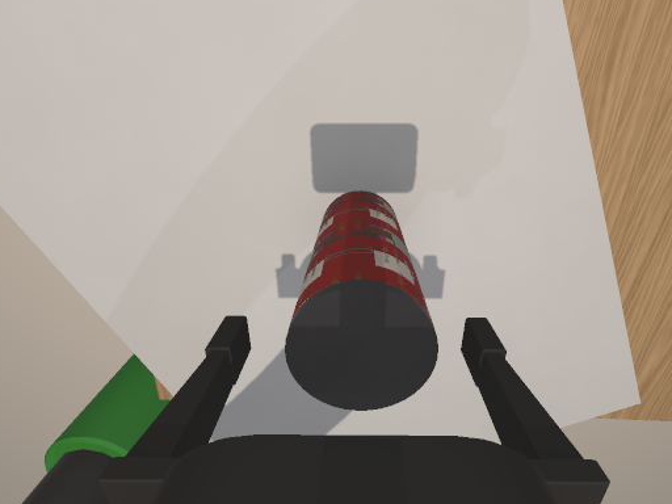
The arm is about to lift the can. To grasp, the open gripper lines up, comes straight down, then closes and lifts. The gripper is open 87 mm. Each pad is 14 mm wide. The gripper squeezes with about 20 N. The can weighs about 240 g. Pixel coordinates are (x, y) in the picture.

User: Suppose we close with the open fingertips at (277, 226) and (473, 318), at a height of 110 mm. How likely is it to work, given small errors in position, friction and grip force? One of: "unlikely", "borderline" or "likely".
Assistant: borderline
